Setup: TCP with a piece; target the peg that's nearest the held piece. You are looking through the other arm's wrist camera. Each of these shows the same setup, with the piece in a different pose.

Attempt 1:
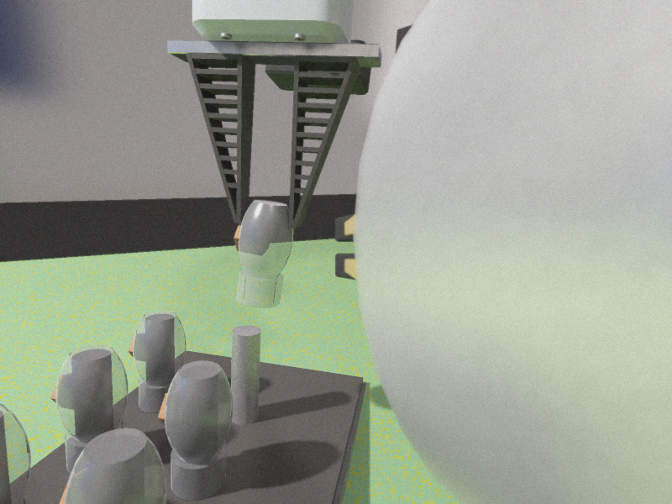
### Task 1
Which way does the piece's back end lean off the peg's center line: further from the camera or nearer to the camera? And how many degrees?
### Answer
2° nearer

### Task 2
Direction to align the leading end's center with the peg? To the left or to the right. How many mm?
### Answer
5.6 mm left

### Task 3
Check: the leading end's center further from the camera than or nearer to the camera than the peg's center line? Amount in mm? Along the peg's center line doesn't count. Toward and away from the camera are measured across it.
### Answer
1.9 mm further
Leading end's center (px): [258, 300]
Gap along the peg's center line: 16.2 mm

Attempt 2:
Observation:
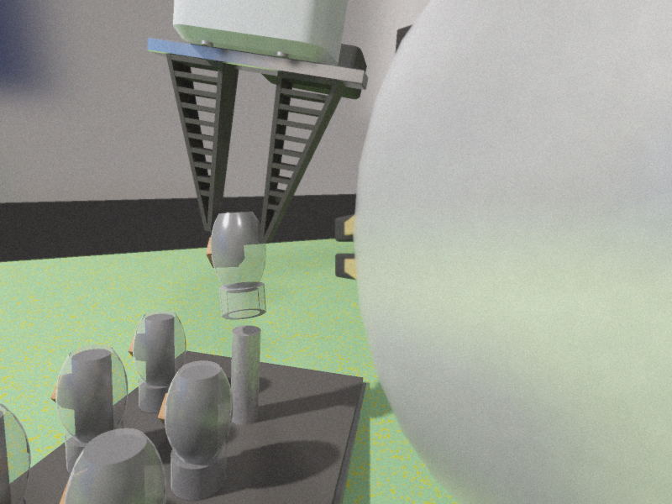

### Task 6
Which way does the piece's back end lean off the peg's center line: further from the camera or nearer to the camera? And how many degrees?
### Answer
7° further

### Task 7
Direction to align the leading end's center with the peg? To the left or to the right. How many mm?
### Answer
1.5 mm right

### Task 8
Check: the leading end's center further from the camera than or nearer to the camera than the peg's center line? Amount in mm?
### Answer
3.1 mm nearer
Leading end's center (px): [244, 313]
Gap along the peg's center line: 10.5 mm
